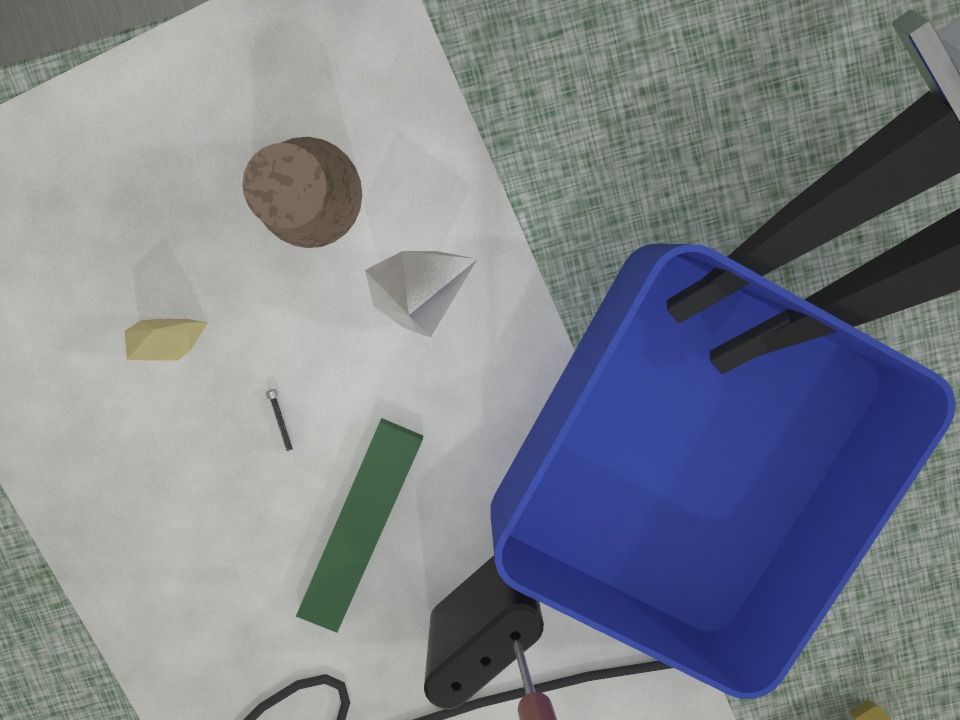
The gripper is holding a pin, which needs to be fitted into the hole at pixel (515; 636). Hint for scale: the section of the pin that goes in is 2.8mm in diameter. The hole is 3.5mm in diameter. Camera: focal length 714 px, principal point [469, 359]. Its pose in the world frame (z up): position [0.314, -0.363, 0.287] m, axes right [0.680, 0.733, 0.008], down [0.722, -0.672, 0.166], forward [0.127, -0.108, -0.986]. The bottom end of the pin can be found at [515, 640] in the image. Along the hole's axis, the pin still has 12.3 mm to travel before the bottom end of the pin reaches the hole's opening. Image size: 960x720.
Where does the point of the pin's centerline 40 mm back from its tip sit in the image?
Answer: [534, 705]
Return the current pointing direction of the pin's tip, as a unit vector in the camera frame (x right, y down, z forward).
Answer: [-0.07, -0.08, 0.99]
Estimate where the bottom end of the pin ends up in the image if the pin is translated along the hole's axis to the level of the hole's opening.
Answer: [513, 621]
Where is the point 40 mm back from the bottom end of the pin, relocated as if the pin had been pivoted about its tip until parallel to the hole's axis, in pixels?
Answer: [525, 717]
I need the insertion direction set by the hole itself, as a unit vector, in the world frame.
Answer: [0.00, 0.00, -1.00]
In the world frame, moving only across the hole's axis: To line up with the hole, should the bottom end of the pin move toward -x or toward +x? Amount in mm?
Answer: +x, 5 mm
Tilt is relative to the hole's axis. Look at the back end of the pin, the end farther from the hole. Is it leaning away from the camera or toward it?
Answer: Toward it
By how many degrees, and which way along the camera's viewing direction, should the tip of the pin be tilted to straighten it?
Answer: 5° toward the camera
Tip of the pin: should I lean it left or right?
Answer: Right.
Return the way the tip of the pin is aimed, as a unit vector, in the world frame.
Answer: [0.02, -0.10, -0.99]
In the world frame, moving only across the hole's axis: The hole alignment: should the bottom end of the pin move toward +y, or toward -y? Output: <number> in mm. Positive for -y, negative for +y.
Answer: +3
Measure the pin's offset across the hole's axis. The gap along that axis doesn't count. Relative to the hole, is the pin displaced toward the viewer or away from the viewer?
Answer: Toward the viewer
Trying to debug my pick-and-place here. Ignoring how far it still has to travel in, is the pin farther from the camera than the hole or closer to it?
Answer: Closer
